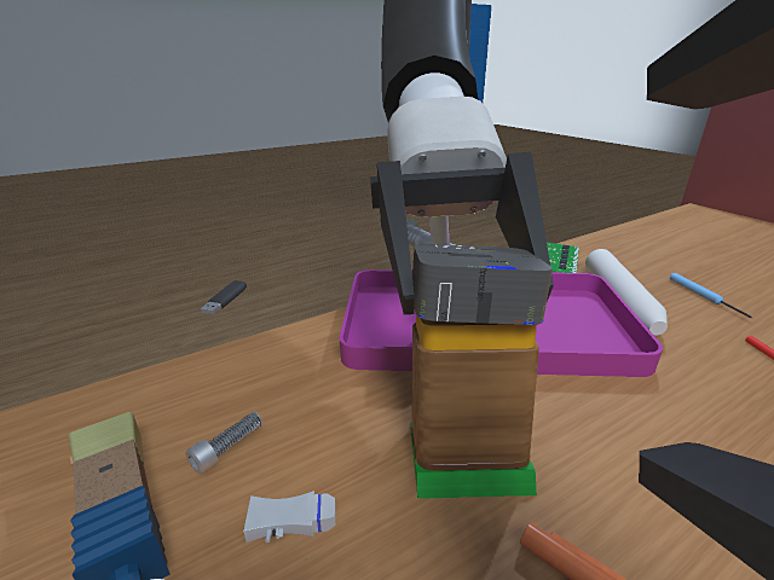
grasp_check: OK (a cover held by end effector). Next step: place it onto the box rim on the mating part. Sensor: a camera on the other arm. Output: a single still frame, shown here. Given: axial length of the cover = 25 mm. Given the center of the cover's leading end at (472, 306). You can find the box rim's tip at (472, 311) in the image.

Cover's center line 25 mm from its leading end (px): (478, 256)
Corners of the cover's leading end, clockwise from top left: (409, 289), (518, 294), (548, 326), (416, 320)
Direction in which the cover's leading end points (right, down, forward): [-0.05, 0.95, 0.31]
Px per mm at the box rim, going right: 2.0
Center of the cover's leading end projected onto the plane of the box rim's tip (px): (472, 314)
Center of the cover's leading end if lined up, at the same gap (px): (473, 302)

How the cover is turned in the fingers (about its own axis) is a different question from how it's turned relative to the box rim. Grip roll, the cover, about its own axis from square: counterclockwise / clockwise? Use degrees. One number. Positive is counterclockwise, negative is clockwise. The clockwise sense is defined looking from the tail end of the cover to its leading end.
0

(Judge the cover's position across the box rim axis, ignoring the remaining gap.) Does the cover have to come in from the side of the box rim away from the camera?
No

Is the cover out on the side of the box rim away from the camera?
No

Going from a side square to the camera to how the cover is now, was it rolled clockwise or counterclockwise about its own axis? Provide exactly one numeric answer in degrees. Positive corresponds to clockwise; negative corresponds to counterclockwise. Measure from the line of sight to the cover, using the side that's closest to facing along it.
-14

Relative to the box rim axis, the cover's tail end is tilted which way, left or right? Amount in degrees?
Right, 4°

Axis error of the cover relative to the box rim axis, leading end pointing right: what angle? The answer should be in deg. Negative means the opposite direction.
-4

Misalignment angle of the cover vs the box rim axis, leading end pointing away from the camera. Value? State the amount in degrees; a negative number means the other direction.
2

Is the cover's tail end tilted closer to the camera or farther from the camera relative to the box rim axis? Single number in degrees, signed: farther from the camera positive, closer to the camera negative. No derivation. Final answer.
-2
